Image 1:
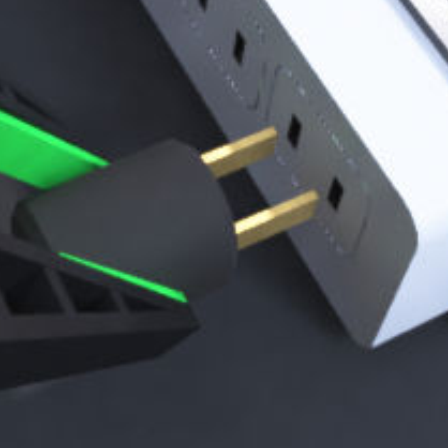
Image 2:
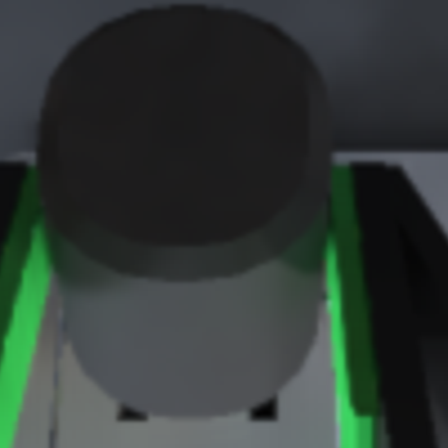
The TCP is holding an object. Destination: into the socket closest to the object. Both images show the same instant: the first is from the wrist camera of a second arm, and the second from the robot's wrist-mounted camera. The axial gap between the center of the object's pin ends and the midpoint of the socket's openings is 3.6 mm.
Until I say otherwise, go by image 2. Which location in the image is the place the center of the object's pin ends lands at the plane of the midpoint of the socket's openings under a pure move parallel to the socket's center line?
[198, 384]
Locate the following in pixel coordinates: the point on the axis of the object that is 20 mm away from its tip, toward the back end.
[192, 272]
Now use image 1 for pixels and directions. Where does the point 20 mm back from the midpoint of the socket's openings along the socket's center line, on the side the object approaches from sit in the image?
[203, 210]
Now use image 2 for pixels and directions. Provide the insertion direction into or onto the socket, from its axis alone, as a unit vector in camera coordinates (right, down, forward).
[0.00, 0.59, 0.81]
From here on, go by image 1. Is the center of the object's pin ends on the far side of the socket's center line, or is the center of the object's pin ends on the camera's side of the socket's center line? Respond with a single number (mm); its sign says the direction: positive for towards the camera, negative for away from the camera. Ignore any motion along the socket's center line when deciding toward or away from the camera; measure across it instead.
-0.1
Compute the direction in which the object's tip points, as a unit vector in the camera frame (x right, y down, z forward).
[0.89, -0.35, 0.28]
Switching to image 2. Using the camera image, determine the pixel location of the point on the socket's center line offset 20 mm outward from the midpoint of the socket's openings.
[191, 292]
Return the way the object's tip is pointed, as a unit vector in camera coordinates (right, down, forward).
[-0.01, 0.59, 0.81]
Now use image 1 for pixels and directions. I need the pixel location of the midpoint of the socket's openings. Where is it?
[314, 162]
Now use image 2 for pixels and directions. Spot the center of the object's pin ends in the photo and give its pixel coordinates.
[197, 368]
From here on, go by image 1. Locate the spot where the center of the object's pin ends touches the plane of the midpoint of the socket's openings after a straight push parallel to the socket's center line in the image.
[314, 162]
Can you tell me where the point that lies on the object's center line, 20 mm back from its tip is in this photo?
[182, 218]
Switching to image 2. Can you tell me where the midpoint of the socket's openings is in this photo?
[198, 384]
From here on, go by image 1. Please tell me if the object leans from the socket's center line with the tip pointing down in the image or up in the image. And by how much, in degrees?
0.3 degrees down
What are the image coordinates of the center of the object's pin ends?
[294, 170]
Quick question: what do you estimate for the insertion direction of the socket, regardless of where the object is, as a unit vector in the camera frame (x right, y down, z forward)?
[0.89, -0.36, 0.28]
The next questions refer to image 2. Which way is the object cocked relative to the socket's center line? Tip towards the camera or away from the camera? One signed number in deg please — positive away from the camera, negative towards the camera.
0.1
